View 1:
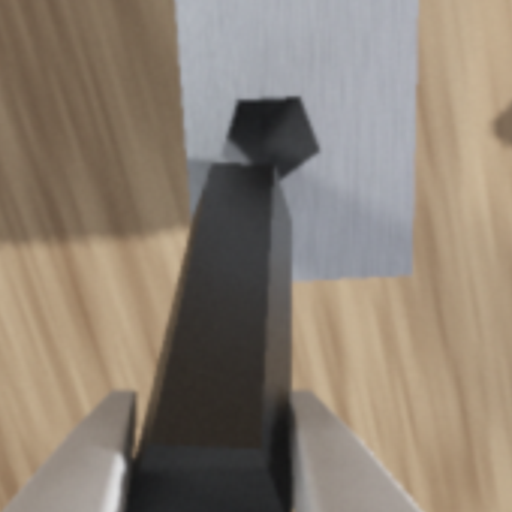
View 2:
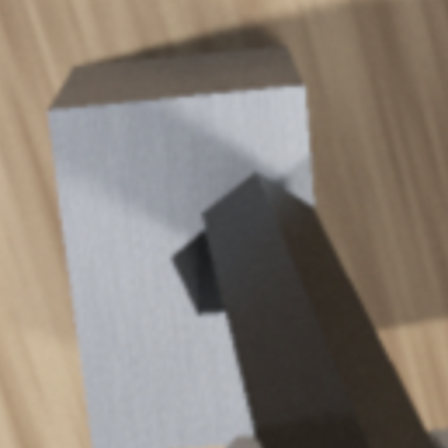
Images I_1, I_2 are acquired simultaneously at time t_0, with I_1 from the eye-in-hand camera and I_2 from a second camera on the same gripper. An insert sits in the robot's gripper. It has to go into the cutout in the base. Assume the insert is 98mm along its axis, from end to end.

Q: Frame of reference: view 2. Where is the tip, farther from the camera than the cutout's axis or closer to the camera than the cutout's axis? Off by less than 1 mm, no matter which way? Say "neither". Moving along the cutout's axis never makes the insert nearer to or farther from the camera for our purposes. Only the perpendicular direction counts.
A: closer

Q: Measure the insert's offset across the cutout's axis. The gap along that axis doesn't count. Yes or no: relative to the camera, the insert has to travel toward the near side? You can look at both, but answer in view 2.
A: No

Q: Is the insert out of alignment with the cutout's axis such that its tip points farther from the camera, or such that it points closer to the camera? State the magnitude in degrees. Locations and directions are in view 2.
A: closer, 3 degrees

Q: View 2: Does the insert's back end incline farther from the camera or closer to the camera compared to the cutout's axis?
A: farther

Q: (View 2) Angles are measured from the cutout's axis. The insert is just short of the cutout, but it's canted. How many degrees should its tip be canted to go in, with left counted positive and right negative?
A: -5°

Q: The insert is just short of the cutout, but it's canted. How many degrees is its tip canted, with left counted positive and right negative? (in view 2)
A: +5°

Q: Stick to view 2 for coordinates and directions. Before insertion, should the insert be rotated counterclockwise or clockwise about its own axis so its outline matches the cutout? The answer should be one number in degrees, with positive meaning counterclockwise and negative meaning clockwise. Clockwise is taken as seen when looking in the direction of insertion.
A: 3
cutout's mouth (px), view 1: (270, 138)
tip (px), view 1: (242, 203)
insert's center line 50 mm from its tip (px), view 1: (228, 316)
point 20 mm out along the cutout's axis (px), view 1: (276, 175)
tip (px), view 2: (257, 226)
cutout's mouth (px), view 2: (226, 269)
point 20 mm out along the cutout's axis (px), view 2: (228, 308)
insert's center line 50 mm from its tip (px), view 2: (303, 352)
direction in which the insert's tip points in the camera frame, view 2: [-0.08, -0.28, 0.96]
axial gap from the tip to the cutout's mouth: 8 mm
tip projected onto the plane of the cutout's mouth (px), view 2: (255, 212)
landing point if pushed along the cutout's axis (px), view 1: (241, 187)

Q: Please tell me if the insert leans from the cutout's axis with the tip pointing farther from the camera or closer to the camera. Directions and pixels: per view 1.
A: farther

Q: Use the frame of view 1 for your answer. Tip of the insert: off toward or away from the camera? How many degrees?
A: Away, 4°

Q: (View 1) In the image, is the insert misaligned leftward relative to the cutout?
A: Yes

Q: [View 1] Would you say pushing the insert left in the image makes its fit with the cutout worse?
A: Yes

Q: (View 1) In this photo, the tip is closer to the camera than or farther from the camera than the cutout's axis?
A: farther

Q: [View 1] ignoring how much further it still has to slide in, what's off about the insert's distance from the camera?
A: it's too far
